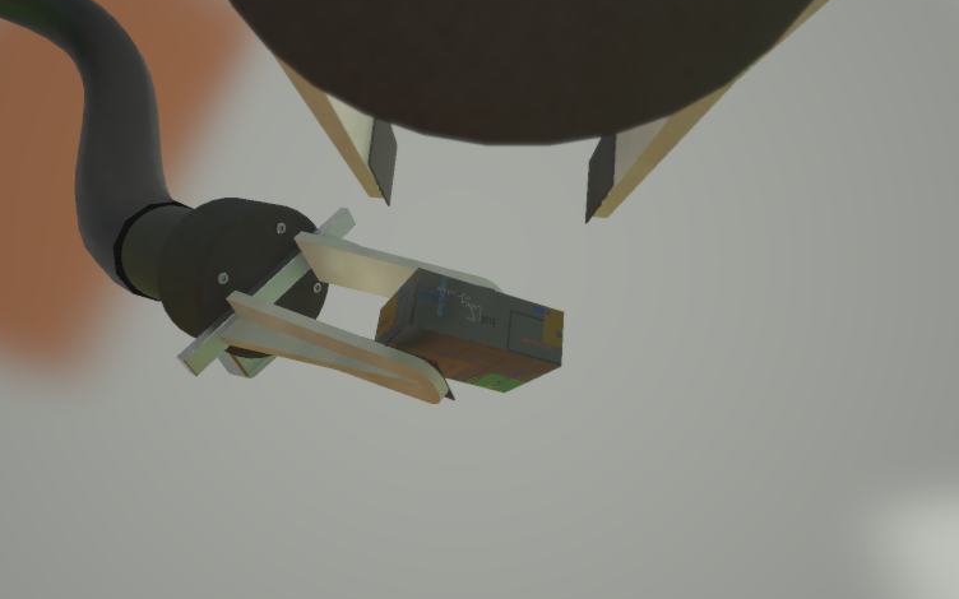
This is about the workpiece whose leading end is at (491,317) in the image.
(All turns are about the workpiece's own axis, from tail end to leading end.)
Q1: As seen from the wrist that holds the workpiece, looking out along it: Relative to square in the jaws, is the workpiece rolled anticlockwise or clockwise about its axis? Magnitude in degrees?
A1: Clockwise, 28.8 deg
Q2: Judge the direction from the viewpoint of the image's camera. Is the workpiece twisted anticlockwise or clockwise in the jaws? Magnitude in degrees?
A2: Anticlockwise, 28.8 deg
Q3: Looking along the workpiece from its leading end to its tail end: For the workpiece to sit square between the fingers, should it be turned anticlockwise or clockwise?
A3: Clockwise
